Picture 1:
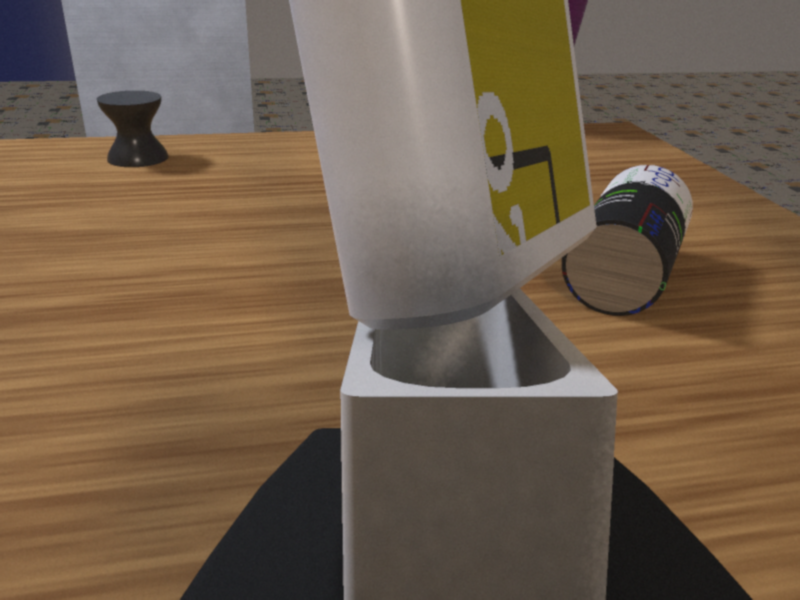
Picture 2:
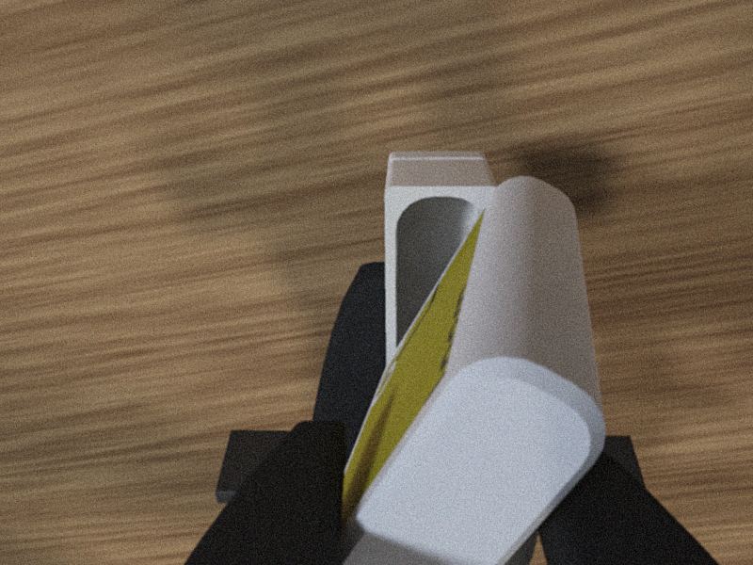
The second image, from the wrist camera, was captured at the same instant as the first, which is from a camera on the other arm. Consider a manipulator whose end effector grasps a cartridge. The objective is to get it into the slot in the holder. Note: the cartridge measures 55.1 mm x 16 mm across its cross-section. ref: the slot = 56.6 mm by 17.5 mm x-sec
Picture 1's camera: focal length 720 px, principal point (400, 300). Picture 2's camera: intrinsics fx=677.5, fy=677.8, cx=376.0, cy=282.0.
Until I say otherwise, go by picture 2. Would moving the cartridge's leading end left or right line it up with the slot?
Left

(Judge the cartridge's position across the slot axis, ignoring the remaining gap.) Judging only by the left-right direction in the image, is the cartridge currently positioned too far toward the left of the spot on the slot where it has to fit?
No

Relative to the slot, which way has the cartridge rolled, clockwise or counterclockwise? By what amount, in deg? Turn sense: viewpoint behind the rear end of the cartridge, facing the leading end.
Clockwise, 27 degrees

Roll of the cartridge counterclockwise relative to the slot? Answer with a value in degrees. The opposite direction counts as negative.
-27

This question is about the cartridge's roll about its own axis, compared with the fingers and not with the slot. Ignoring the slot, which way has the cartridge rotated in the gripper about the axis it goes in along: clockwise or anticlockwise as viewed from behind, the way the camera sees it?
clockwise

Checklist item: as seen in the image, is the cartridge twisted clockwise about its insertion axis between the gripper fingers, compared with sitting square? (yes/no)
Yes

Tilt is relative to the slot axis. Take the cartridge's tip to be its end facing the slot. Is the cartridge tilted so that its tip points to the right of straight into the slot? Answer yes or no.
yes

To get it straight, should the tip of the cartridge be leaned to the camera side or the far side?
Lean it 2° to the camera side.

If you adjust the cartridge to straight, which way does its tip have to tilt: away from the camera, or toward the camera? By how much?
Toward the camera, 2 degrees

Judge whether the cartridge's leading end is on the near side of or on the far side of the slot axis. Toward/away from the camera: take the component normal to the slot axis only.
Near side

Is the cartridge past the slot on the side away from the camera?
No

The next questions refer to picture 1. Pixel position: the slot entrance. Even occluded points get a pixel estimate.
(452, 313)

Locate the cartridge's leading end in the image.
(497, 272)

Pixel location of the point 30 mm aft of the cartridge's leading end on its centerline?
(459, 27)

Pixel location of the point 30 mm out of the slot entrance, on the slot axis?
(456, 44)

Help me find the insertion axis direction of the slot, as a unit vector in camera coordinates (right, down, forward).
[0.00, 0.98, 0.19]

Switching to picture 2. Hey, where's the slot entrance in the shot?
(438, 329)

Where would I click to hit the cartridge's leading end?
(472, 302)

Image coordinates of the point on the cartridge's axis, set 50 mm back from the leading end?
(436, 469)

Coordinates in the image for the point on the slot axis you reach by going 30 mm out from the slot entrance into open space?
(445, 417)

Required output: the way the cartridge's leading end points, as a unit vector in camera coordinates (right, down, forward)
[0.22, -0.40, 0.89]

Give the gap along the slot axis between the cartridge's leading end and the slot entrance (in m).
0.0037 m

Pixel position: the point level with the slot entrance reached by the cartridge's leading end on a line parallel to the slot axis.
(470, 294)

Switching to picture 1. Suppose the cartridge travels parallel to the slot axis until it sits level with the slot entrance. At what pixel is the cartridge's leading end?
(496, 300)
